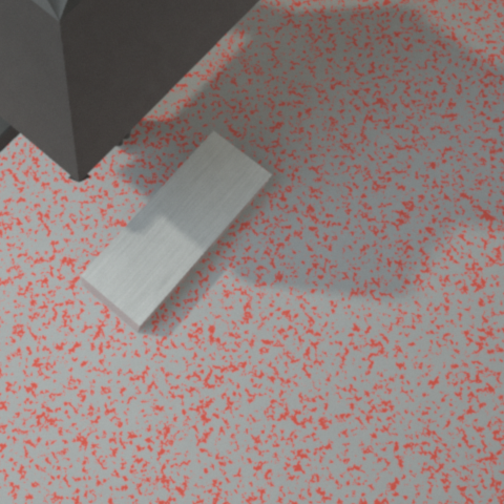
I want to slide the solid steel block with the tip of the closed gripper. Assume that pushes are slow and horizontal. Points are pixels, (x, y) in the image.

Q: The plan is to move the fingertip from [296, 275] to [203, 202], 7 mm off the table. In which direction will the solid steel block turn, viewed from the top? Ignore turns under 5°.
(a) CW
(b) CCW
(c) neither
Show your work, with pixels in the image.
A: In the image, it goes mostly left.
The center of mass is at [175, 230].
The push's line passes above the center of mass.
Pushing left, above the center of mass, turns it counterclockwise.
Answer: b
